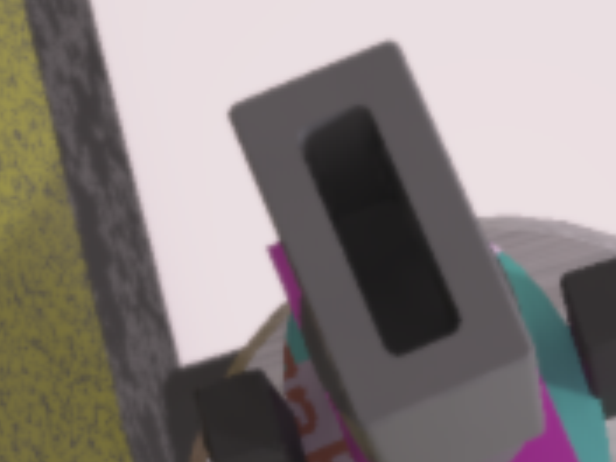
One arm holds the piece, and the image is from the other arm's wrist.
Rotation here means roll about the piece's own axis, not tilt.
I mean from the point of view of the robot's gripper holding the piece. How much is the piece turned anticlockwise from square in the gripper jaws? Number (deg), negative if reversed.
-6.7
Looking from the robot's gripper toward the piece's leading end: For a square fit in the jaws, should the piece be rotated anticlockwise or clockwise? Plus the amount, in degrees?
anticlockwise, 6.7 degrees
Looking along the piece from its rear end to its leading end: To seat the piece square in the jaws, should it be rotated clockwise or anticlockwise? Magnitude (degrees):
anticlockwise, 6.7 degrees
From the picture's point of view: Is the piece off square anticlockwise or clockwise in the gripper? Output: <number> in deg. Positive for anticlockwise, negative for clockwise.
6.7
